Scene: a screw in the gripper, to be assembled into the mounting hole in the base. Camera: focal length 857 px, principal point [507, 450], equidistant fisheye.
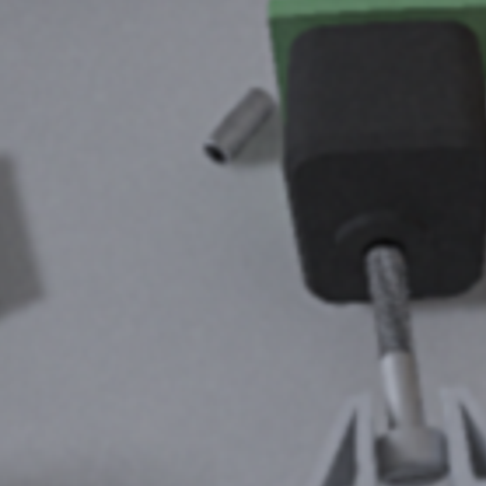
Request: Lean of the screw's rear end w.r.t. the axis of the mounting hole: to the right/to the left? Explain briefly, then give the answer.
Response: Tip at [384, 257]
30 mm back along its center line: [405, 413]
If it were straight, that would be at [394, 414]
The difference has a component of 10.9 px to the right
At about 6.42 px/mm, that's 10.9 / 6.42 = 1.7 mm
Its rear end leans asin(1.7 / 30) = 3° that way, so its tip points to the left
Final answer: Right
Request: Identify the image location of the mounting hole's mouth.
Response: [384, 251]
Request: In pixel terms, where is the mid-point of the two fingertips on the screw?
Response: [408, 415]
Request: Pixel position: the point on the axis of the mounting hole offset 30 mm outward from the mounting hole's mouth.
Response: [393, 407]
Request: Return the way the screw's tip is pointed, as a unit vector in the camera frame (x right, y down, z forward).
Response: [-0.17, -0.91, 0.37]
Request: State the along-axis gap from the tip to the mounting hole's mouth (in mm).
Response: 1.2
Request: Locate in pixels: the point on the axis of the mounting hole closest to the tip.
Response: [384, 257]
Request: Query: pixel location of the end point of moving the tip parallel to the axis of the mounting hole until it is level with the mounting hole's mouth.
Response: [384, 252]
